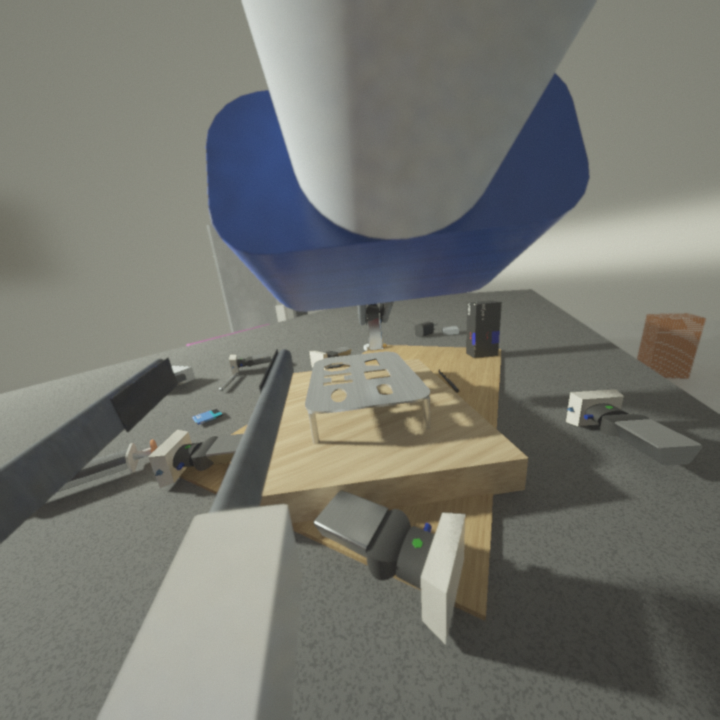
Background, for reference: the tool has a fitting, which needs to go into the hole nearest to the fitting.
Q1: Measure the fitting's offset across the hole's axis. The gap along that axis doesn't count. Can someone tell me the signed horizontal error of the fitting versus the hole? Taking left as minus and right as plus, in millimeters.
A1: +6.1 mm

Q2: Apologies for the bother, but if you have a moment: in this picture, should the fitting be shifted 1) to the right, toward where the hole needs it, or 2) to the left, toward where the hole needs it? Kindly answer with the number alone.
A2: 2
